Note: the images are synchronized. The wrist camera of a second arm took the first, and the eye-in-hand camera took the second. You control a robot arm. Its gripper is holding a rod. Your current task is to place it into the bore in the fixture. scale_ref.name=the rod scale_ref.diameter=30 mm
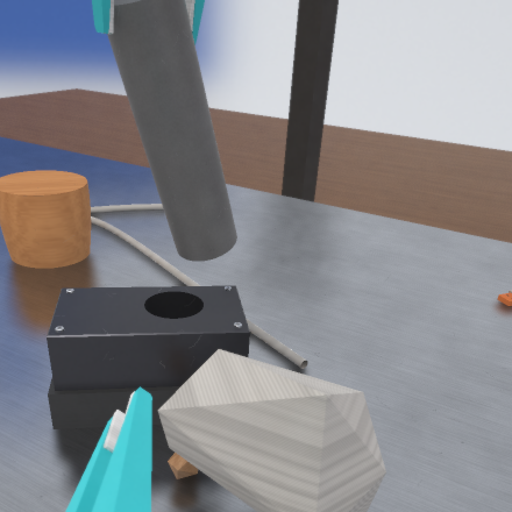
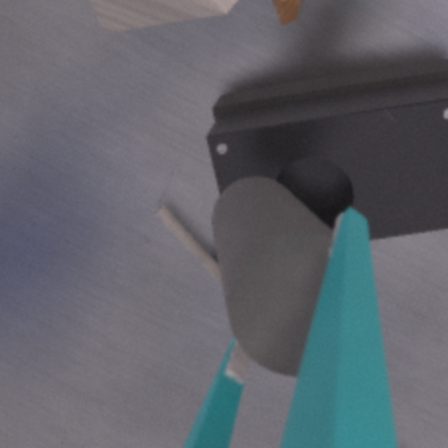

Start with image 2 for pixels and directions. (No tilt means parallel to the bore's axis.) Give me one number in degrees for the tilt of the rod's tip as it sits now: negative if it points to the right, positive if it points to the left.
+9°
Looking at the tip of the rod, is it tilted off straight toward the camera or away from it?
Away
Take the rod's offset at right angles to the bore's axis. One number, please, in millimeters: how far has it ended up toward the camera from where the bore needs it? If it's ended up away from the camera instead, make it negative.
+2.1 mm
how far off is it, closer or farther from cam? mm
closer, 2.1 mm
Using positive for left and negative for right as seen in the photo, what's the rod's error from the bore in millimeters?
+18.0 mm
